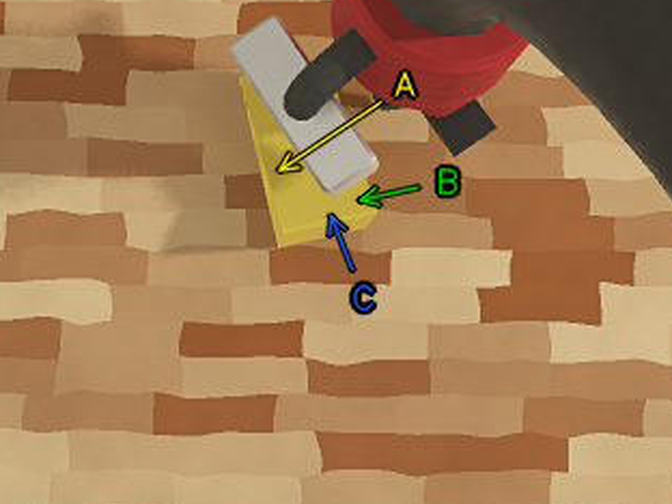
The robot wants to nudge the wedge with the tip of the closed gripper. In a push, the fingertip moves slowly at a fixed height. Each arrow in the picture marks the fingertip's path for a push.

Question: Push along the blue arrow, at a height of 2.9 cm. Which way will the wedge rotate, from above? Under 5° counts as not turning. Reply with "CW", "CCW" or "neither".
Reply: neither
